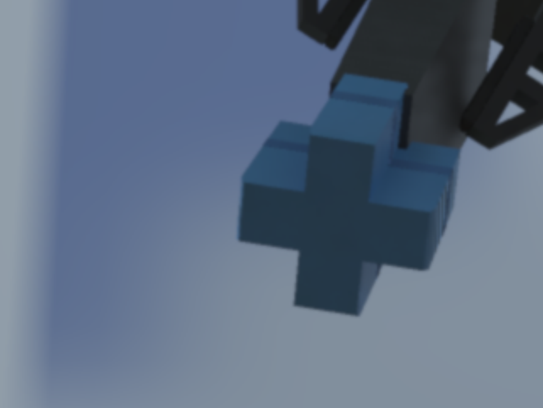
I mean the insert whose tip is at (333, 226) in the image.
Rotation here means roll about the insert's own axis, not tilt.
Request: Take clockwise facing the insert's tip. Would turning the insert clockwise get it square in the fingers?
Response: yes
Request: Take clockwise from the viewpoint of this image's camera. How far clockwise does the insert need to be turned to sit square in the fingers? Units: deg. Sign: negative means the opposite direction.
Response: 25
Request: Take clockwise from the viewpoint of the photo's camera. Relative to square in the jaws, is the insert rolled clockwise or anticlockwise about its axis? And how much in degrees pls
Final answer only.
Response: anticlockwise, 25°
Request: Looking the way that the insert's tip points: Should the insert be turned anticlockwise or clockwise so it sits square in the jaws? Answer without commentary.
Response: anticlockwise
